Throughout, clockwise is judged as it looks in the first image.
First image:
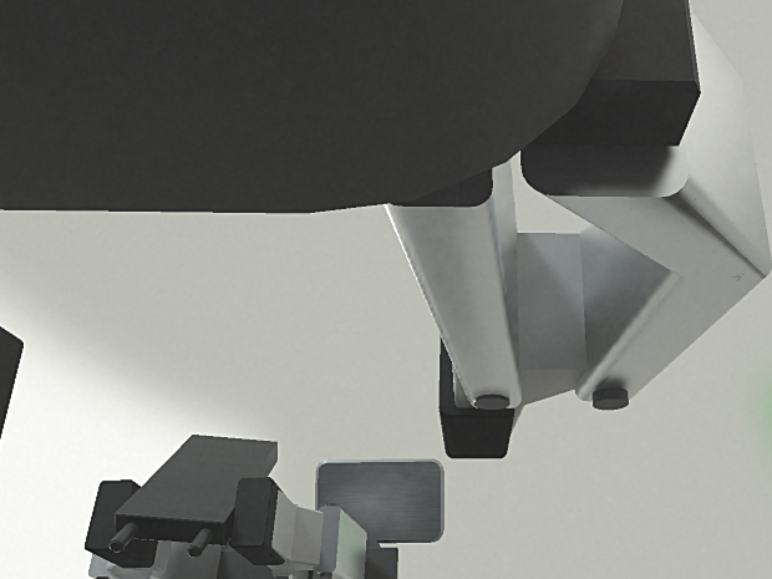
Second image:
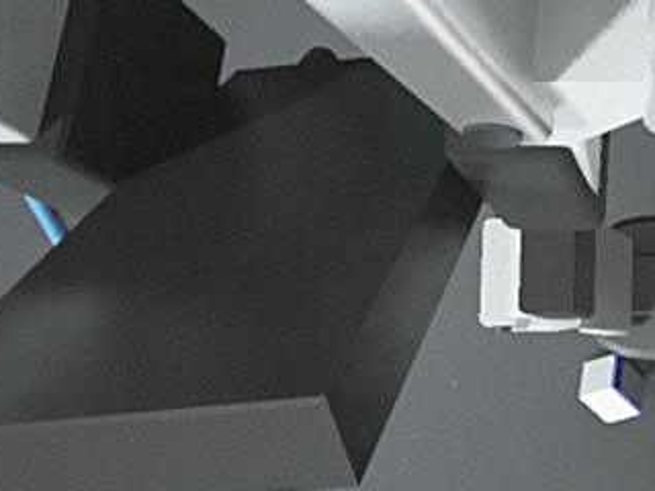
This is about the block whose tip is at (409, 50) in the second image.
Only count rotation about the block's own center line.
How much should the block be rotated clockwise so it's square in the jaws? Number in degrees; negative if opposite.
-7
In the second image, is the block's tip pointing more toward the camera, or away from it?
Away
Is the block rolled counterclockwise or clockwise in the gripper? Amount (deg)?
Clockwise, 7°
